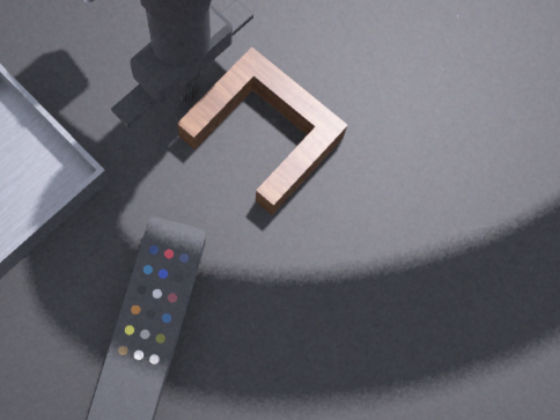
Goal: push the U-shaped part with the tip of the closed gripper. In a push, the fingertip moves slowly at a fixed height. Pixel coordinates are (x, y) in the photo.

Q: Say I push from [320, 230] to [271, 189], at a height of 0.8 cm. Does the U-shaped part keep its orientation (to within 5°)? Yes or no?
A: No
